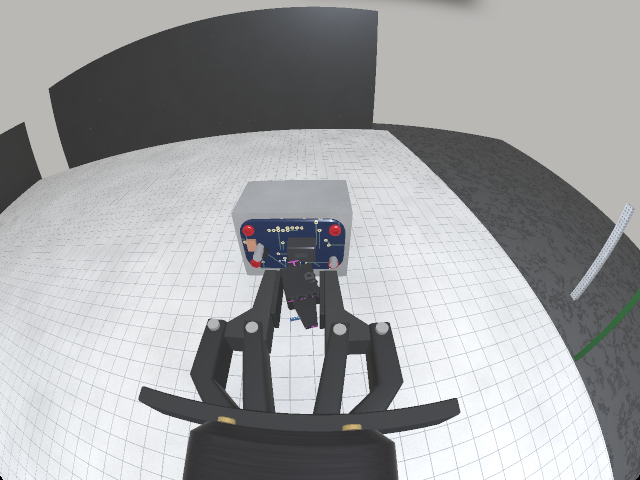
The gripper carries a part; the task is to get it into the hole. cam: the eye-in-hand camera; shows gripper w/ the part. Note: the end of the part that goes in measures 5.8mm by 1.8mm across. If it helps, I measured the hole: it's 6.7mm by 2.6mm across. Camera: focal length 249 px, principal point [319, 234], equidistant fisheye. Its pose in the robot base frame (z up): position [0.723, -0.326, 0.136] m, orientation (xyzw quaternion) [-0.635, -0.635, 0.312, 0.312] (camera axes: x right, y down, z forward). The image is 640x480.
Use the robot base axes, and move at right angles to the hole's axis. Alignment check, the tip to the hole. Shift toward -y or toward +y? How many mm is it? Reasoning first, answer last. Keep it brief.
Move to the right ≈ 3.5 mm, along [0.00, 0.99, -0.13]
Move further from the camera ≈ -1.6 mm, along [0.00, -0.13, -0.99]
y: 3.5 × 0.99 + -1.6 × -0.13 = 3.7 mm
=> 3.7 mm +y
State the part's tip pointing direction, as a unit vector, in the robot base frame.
[-0.96, -0.27, 0.11]
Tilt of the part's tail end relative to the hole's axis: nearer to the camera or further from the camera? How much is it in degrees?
4° further
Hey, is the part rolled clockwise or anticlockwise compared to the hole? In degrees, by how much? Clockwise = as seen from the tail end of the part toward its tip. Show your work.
Across its tip, its midline runs from [287, 263] to [299, 261]
Matched to the hole, that would run from [287, 263] to [299, 261]
So it's rolled about 0°
=> 0°
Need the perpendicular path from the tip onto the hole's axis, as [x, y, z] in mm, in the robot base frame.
[0.0, 3.6, 1.2]
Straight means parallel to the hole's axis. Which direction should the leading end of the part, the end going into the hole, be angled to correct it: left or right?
right
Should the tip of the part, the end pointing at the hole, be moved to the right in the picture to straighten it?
Yes
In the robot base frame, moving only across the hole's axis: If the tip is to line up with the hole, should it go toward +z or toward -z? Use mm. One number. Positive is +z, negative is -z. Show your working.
Move to the right ≈ 3.5 mm, along [0.00, 0.99, -0.13]
Move further from the camera ≈ -1.6 mm, along [0.00, -0.13, -0.99]
z: 3.5 × -0.13 + -1.6 × -0.99 = 1.1 mm
=> 1.1
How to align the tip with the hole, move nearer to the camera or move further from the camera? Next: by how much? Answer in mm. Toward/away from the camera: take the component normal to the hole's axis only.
1.6 mm nearer
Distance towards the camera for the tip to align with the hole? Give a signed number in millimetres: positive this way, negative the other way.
1.6
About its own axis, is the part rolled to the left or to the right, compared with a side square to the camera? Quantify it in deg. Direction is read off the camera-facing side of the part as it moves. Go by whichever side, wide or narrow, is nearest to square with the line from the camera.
6° right
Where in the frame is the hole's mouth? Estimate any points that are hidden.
[301, 255]
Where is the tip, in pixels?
[293, 262]
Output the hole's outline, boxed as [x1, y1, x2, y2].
[294, 253, 308, 257]
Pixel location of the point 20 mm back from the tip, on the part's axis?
[302, 296]
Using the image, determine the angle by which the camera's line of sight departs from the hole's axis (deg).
43
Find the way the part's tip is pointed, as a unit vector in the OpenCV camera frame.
[-0.27, -0.67, 0.69]
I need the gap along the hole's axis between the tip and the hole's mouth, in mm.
3.6
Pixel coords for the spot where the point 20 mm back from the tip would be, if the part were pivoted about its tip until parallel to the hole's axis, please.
[289, 294]
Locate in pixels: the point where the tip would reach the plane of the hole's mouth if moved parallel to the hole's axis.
[294, 257]
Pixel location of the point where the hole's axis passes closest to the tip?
[300, 260]
